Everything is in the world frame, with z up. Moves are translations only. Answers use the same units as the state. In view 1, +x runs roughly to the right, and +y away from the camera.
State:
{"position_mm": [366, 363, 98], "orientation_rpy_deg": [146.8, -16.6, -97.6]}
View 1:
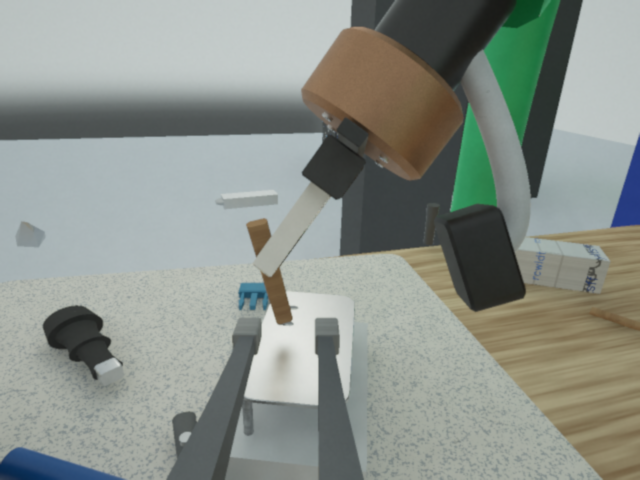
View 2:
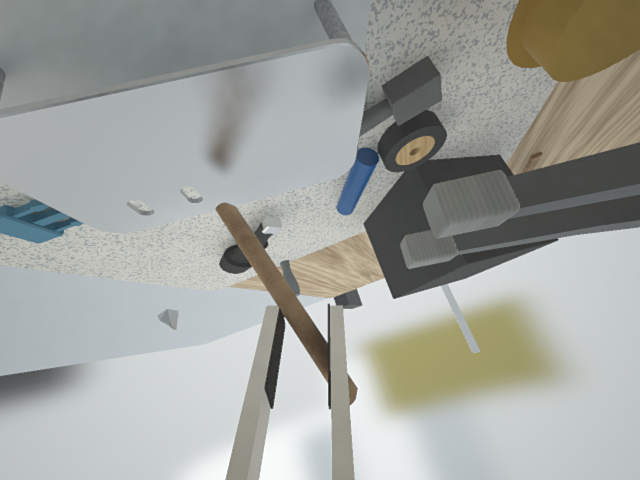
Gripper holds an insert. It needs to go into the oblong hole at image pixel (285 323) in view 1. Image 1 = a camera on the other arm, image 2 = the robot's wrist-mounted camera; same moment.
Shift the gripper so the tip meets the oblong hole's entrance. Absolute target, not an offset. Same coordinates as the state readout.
[366, 375, 88]
